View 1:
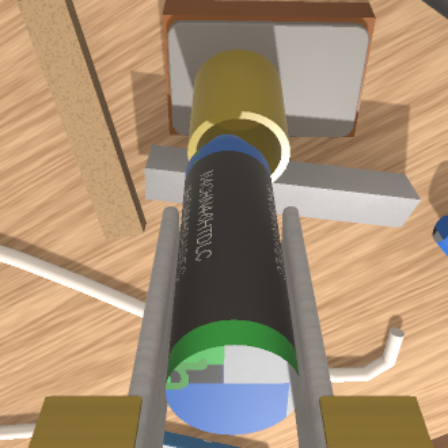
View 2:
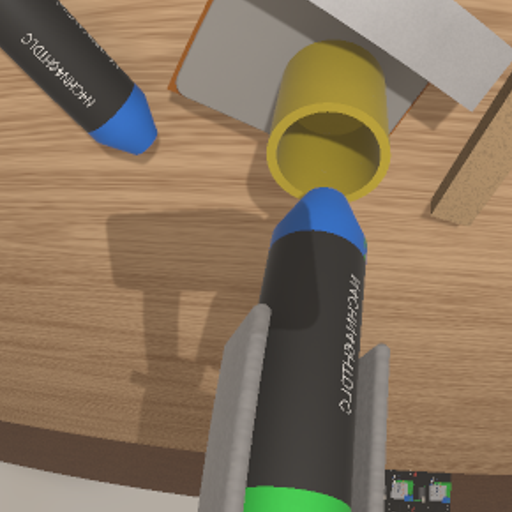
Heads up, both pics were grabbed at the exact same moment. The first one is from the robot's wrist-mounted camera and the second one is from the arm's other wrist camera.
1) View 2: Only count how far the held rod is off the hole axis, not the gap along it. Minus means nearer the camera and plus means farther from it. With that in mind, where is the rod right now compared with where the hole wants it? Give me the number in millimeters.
+8.4 mm

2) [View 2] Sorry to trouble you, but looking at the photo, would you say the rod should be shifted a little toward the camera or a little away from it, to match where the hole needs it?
toward

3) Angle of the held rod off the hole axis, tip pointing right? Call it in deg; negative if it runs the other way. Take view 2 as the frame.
+4.2

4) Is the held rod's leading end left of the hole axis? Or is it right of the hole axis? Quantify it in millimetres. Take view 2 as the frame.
0.1 mm left

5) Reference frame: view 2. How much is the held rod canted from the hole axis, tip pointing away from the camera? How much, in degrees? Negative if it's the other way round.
-6.6
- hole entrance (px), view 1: (238, 154)
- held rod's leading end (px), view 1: (227, 151)
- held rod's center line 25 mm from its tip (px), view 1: (228, 200)
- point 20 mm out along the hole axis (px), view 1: (239, 197)
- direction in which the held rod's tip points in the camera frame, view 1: [-0.02, -0.51, 0.86]
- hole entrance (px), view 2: (328, 156)
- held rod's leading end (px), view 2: (325, 203)
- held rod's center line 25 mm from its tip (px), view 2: (313, 281)
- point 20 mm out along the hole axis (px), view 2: (325, 205)
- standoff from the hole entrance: 8.7 mm
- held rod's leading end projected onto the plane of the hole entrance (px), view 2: (326, 183)
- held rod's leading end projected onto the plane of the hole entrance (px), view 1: (227, 134)

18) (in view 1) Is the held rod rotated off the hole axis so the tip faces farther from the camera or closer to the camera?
farther
